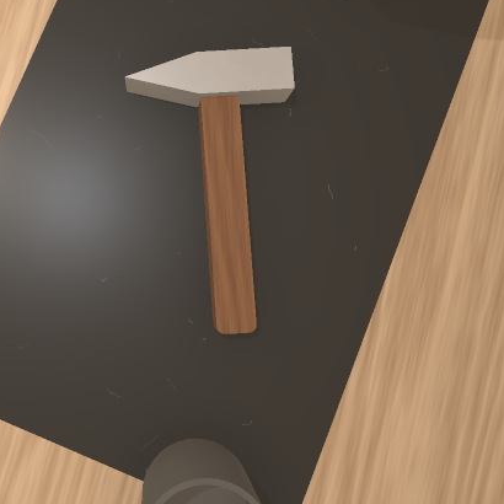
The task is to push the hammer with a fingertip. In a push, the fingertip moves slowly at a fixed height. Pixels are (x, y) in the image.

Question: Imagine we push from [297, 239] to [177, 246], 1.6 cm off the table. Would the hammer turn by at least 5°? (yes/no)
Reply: yes
